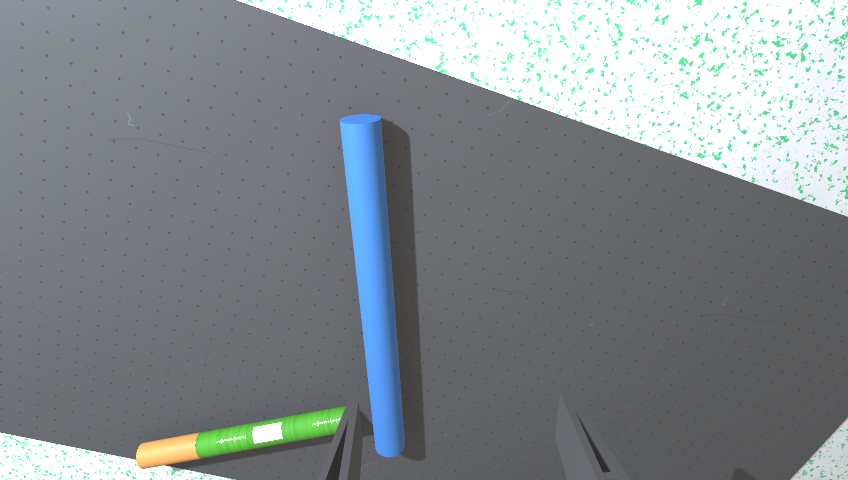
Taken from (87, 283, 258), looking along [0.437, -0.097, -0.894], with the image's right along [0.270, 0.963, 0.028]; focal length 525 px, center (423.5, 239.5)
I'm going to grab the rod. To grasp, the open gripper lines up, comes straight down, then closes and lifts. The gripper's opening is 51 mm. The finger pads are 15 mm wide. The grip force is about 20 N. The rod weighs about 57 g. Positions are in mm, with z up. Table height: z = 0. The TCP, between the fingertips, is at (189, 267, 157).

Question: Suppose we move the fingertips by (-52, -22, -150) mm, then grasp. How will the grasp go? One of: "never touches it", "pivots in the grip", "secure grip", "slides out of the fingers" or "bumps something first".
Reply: secure grip

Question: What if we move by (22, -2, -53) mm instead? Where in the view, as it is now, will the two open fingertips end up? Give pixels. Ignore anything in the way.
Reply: (386, 355) and (525, 350)

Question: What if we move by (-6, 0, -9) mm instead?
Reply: (356, 379) and (544, 372)

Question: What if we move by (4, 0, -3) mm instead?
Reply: (366, 423) and (556, 416)

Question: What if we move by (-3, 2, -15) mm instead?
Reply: (367, 370) and (548, 364)

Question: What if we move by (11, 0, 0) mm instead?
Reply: (374, 451) and (564, 444)

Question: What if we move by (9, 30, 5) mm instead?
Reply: (481, 434) and (682, 427)

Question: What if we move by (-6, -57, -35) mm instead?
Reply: (196, 367) and (354, 361)

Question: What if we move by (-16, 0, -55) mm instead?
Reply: (358, 265) and (508, 261)
